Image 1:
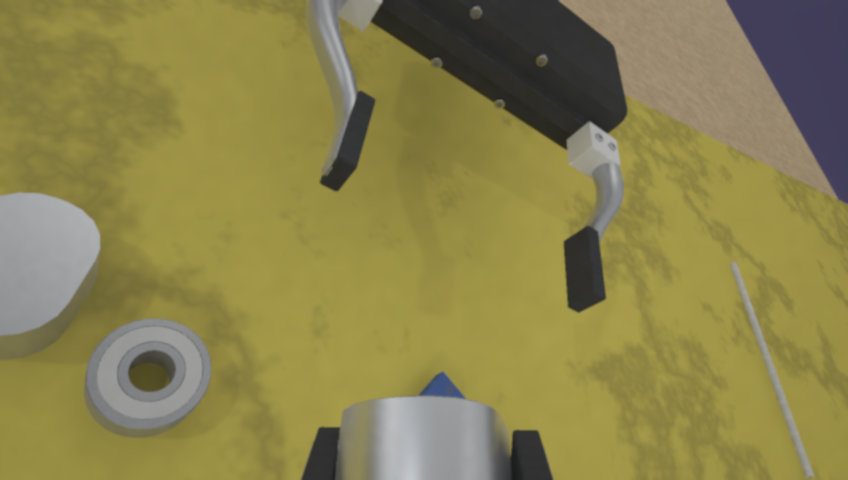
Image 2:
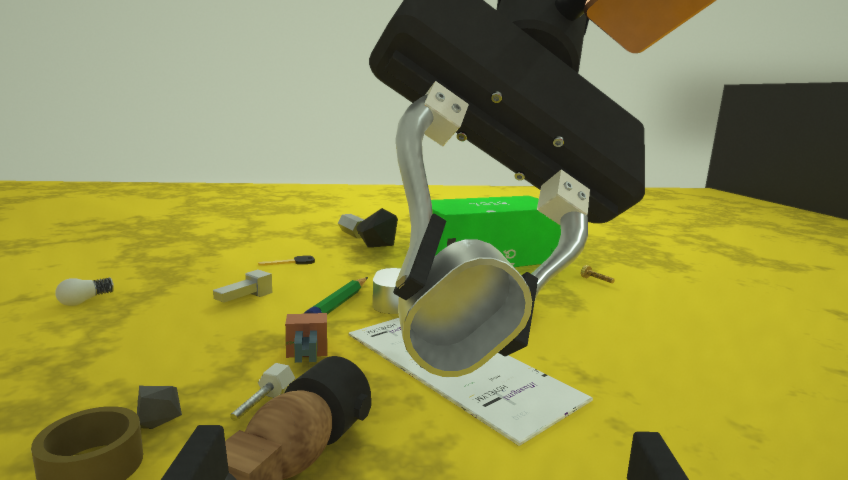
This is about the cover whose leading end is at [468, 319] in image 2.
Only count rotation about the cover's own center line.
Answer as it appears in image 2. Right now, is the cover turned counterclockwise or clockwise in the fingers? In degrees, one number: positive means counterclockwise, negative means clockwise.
-15
